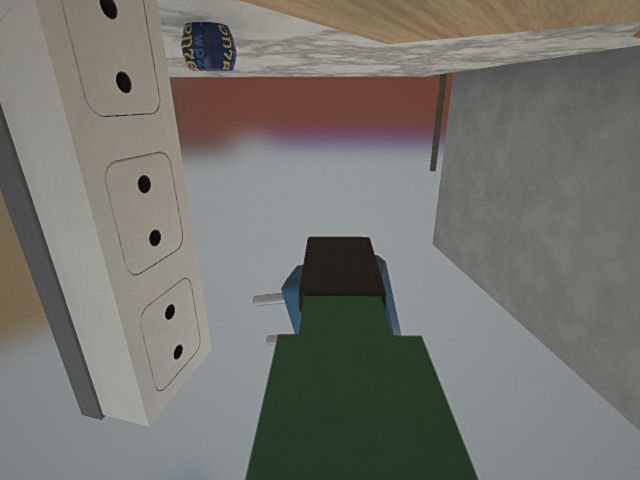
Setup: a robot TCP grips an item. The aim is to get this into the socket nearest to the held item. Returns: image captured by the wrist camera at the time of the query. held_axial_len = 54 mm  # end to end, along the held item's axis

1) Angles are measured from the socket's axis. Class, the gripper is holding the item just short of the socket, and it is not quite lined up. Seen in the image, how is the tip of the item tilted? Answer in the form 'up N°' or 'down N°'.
down 11°
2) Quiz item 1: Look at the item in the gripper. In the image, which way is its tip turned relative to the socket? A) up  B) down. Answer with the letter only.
B
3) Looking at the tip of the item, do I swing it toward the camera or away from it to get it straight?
Toward
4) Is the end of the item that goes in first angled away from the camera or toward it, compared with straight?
away
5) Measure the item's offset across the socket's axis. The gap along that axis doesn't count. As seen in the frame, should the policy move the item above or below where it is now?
Below
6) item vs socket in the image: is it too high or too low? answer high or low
high
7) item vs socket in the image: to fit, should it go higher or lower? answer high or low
low
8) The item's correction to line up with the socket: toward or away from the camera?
Toward
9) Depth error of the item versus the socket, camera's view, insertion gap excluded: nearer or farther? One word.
farther
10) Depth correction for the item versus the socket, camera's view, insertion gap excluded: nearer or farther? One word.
nearer
